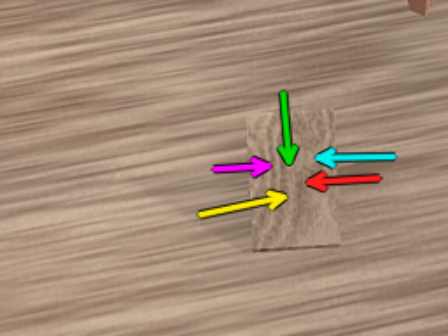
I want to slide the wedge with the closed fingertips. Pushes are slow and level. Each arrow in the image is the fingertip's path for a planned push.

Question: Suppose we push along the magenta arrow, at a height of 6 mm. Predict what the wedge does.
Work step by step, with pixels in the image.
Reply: The push goes from [215, 169] to [267, 166].
In the image, it goes mostly right.
The center of mass is at [292, 175]. Projected to the push's height, it's at [292, 186].
The push's line passes above the center of mass.
Pushing right, above the center of mass, turns it clockwise.
Answer: It slides, and turns clockwise by about 25° (seen from above).
